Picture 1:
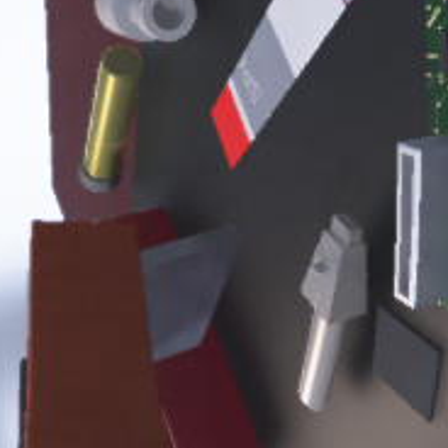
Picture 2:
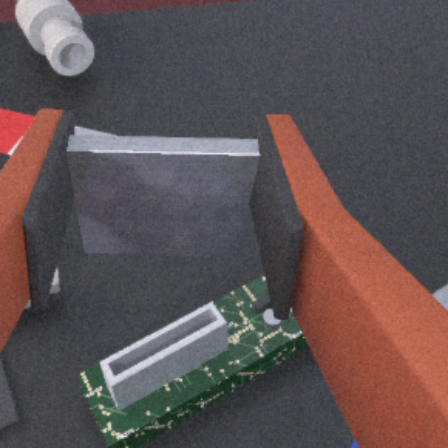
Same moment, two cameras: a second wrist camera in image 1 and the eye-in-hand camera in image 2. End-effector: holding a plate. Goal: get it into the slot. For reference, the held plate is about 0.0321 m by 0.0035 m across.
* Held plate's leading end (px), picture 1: (215, 289)
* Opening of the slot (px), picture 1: (406, 227)
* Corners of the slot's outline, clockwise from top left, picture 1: (401, 152), (413, 156), (408, 299), (397, 292)
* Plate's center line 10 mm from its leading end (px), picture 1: (170, 304)
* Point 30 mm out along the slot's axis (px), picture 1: (288, 256)
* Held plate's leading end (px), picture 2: (160, 248)
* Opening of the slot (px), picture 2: (164, 341)
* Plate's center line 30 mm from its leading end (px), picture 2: (162, 166)
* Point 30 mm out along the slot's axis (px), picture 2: (153, 278)
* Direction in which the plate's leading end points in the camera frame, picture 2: [0.03, 0.64, 0.76]
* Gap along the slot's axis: 49.0 mm
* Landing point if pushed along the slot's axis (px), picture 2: (175, 359)
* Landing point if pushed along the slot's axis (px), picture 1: (423, 236)

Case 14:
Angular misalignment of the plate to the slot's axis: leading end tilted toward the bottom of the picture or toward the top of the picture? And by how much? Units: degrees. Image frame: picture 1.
Up, 4.4 degrees

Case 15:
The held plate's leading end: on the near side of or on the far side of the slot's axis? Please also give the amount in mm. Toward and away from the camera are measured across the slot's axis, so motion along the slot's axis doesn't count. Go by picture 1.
Near side, 5.7 mm

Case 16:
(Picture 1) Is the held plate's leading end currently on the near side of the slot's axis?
Yes

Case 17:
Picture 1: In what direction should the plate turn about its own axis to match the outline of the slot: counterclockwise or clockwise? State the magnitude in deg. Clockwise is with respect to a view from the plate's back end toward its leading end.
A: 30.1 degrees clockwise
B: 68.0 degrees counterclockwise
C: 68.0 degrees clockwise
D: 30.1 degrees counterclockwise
D

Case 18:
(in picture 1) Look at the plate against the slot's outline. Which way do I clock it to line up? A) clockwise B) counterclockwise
B

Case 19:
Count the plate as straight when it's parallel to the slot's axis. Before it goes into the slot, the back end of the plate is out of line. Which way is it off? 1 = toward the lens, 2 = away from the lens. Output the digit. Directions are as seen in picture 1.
1

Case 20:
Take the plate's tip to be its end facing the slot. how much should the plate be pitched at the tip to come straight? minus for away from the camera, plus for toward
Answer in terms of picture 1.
+9.8°

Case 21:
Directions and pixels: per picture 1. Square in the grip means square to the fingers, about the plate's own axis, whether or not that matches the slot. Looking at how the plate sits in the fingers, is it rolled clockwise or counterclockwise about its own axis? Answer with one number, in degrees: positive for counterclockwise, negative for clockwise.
0.3

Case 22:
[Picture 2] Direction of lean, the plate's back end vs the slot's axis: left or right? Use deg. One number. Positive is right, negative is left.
4.3
